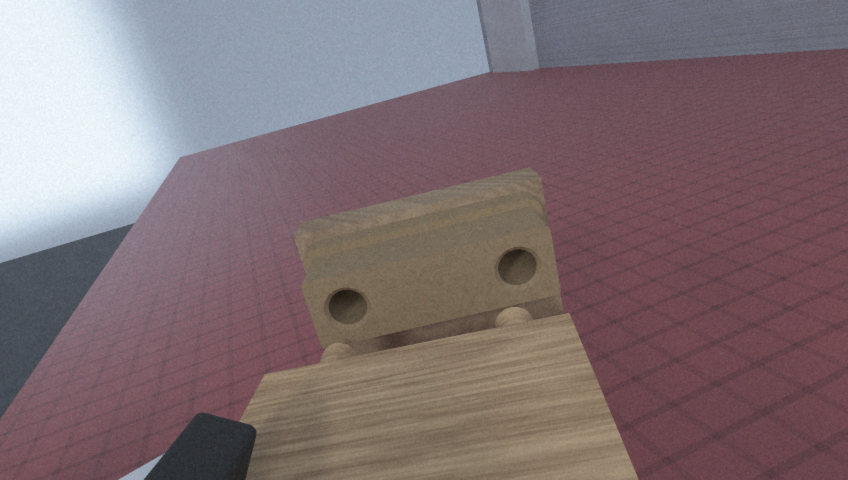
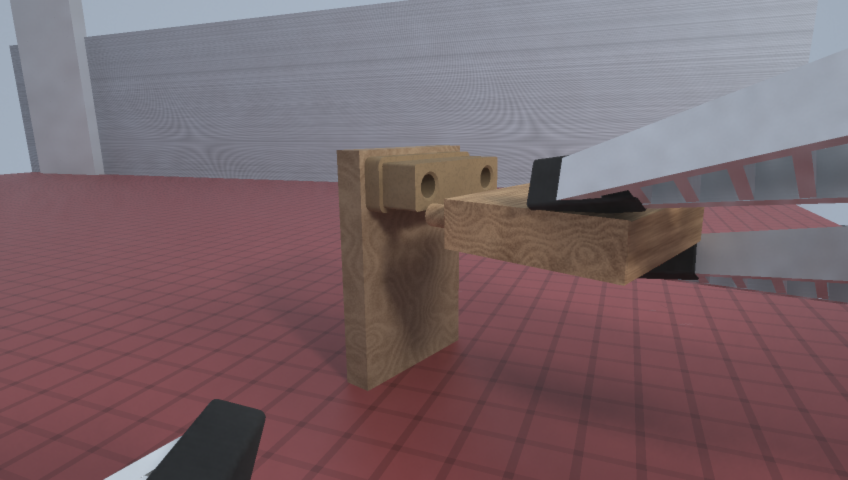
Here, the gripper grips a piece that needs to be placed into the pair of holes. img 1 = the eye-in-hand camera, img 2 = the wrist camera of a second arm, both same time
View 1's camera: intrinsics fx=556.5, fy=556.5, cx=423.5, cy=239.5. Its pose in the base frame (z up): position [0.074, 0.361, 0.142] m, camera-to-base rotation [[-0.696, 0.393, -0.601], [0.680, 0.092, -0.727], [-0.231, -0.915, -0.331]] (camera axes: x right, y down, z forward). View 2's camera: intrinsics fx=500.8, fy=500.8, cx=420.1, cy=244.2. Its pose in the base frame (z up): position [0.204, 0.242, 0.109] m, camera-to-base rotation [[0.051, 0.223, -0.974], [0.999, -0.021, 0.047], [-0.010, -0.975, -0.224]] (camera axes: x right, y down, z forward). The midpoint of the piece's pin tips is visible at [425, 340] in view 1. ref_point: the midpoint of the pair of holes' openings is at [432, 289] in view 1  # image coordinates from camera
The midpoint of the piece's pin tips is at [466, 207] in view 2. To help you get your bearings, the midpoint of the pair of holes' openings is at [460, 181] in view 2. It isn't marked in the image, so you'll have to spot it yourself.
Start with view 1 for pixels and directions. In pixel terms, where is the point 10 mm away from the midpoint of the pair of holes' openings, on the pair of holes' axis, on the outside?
[434, 308]
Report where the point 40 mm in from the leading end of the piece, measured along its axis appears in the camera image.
[414, 467]
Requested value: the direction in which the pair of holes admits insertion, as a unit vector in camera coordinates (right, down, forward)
[-0.04, -0.33, 0.94]
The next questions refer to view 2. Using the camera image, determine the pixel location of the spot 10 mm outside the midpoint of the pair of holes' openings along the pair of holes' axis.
[481, 183]
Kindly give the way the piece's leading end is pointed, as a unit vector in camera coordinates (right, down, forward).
[-0.72, -0.15, 0.68]
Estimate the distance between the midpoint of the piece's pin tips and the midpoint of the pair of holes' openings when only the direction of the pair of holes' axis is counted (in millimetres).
5.8 mm
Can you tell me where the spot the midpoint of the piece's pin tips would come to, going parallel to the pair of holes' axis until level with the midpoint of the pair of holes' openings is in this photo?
[454, 205]
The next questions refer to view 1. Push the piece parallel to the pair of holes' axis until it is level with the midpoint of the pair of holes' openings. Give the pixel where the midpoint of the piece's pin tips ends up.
[424, 328]
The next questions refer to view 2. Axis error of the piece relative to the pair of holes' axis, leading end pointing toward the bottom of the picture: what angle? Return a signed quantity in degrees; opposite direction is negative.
-1
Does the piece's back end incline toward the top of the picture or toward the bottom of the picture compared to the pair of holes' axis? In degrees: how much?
down, 1°
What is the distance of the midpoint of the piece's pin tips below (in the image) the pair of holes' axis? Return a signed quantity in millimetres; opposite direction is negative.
10.1
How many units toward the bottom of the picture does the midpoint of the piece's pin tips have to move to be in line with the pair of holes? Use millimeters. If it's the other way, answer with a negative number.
-10.1
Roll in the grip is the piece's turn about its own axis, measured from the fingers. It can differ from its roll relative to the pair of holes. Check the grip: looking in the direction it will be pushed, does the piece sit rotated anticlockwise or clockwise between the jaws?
It sits rotated anticlockwise between the jaws.
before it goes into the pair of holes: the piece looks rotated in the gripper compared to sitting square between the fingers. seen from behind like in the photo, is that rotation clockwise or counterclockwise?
counterclockwise
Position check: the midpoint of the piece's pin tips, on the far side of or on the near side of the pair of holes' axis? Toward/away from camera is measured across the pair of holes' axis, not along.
near side
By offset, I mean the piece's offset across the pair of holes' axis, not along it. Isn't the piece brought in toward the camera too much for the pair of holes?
Yes
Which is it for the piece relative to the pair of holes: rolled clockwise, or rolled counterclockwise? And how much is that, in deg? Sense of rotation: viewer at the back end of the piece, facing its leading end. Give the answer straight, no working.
counterclockwise, 1°
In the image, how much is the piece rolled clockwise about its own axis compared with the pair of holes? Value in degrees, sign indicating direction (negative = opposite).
-1
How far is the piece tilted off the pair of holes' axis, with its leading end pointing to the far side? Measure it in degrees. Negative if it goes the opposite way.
5
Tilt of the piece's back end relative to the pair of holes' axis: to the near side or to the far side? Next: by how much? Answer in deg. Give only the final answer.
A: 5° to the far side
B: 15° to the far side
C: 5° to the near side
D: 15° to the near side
C
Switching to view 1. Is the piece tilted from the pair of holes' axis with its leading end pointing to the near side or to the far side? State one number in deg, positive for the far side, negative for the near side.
-1
